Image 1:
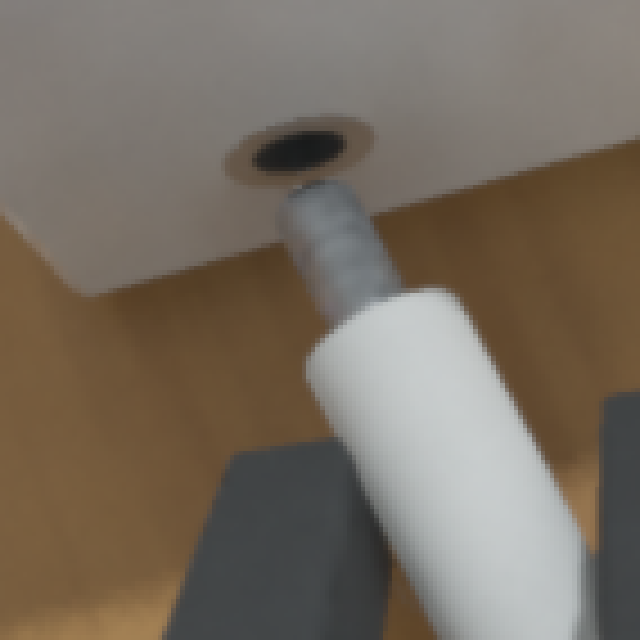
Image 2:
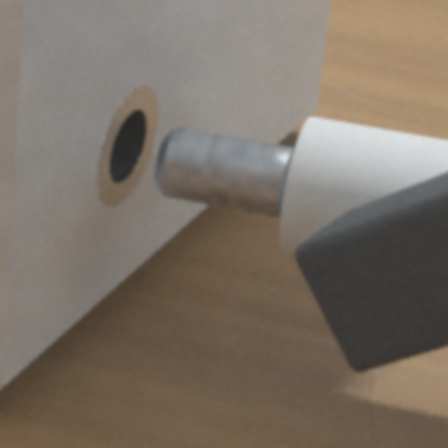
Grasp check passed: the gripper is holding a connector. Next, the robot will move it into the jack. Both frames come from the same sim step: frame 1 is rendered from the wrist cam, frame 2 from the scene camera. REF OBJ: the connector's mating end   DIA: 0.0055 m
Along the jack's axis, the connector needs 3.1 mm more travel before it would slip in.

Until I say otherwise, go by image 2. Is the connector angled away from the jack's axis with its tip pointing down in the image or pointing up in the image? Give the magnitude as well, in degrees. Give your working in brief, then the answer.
Tip at (161, 160)
10 mm back along its center line: (285, 182)
If it were straight, that would be at (274, 196)
The difference has a component of 16.2 px up in the image
At about 13.17 px/mm, that's 16.2 / 13.17 = 1.2 mm
Its rear end leans asin(1.2 / 10) = 7° that way, so its tip points down in the image
So: 7° down

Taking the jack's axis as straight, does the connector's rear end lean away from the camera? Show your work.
If it were straight, the connector would be seen about 67° from end-on
It's seen about 78° from end-on
Its rear end leans 78 - 67 = 11° away from the camera, so its tip points toward the camera
So: Yes

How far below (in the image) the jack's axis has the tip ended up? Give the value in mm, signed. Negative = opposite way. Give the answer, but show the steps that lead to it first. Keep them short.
Tip at (161, 160), jack at (127, 146)
Gap along the axis ≈ 3.1 mm
Pushed straight in, it lands at (126, 149)
Its miss has a component of 3.0 px down in the image
Scale that way ≈ 12.89 px/mm
Offset = 3.0 / 12.89 = 0.2 mm
So: 0.2
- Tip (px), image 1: (309, 197)
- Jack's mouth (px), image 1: (299, 151)
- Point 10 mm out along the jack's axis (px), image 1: (334, 293)
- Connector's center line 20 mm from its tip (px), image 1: (445, 459)
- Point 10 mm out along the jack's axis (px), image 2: (240, 182)
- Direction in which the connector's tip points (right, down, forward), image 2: [-0.93, -0.23, 0.28]
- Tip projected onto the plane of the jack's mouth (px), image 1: (298, 153)

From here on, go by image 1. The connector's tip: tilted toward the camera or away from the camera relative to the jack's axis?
Away

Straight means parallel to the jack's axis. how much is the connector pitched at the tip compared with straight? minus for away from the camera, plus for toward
-2°
